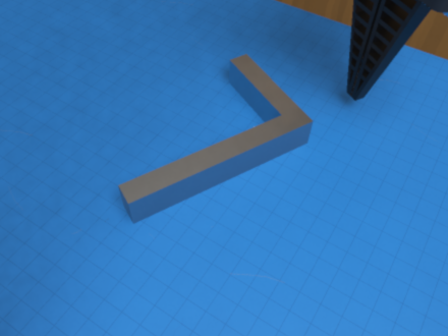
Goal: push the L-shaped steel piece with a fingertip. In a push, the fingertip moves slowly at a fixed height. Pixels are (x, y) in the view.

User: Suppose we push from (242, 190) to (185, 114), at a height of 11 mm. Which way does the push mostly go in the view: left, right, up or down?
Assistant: up

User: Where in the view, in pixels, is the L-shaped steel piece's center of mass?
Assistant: (236, 137)

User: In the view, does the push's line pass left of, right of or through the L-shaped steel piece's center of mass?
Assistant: Left of it

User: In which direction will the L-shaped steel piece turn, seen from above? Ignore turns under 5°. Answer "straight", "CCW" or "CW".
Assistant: CW
